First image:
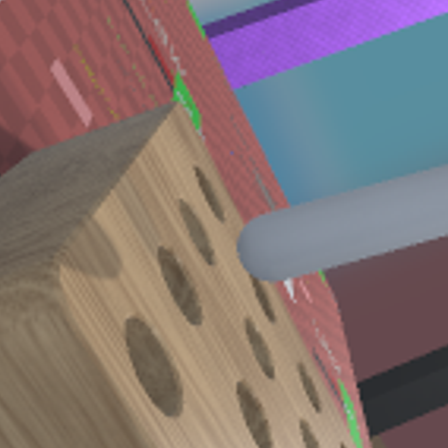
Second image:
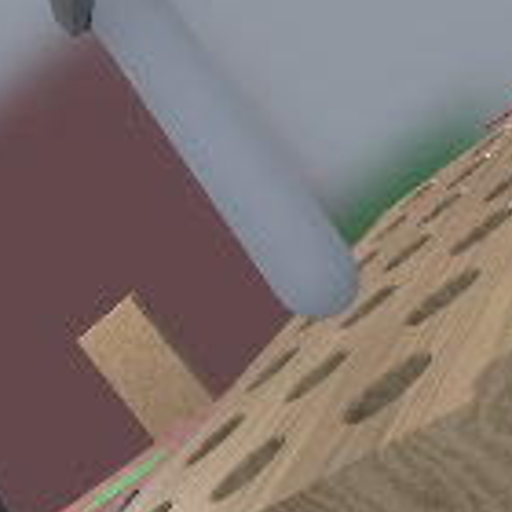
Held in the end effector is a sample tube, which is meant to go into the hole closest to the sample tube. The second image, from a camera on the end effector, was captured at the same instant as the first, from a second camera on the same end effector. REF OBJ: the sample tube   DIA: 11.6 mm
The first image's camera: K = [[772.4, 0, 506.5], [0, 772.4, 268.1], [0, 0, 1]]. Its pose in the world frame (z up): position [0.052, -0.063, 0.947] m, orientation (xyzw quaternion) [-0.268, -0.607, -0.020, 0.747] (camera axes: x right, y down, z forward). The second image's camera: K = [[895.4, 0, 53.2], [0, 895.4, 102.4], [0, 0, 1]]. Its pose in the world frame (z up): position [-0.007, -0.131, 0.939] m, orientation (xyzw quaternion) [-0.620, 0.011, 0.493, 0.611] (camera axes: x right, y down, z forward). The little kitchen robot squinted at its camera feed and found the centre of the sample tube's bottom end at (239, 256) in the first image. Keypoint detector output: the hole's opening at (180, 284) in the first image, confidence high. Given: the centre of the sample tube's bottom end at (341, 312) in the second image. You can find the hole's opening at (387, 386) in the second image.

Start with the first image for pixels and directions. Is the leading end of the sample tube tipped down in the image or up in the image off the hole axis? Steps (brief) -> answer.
Leading end at (239, 256)
30 mm back along its center line: (413, 209)
If it were straight, that would be at (406, 191)
The difference has a component of 18.6 px down in the image
At about 5.87 px/mm, that's 18.6 / 5.87 = 3.2 mm
Its rear end leans asin(3.2 / 30) = 6° that way, so its leading end points up in the image
=> Up
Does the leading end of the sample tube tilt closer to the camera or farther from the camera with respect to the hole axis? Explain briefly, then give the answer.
If it were straight, the sample tube would be seen about 79° from end-on
It's seen about 77° from end-on
Its rear end leans 79 - 77 = 2° closer to the camera, so its leading end points farther from the camera
=> Farther
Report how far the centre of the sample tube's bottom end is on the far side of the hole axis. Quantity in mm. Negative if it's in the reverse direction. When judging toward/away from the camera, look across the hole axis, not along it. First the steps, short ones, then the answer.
The first image: leading end at (239, 256), hole at (180, 284)
The second image: leading end at (341, 312), hole at (387, 386)
Let g be the gap along the axis, d the offset away from the first image's camera, and s the offset downward in the first image
s ≈ -0.7 mm
In the first image it looks 10.2 mm out along the axis: 0.97 g + 0.26 d = 10.2
In the second image it looks 1.9 mm across the axis (right is positive): -0.63 d + 0.78 s = 1.9
Solving: g = 11.6 mm, d = -3.9 mm
=> -3.9
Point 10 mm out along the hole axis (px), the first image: (237, 262)
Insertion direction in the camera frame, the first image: [-0.92, 0.38, -0.12]
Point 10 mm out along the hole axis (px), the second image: (335, 327)
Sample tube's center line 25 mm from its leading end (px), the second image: (233, 158)
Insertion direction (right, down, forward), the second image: [0.62, 0.75, -0.23]
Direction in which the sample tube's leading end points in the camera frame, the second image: [0.53, 0.81, -0.25]
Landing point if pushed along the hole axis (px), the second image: (402, 382)
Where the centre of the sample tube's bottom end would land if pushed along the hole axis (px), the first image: (173, 282)
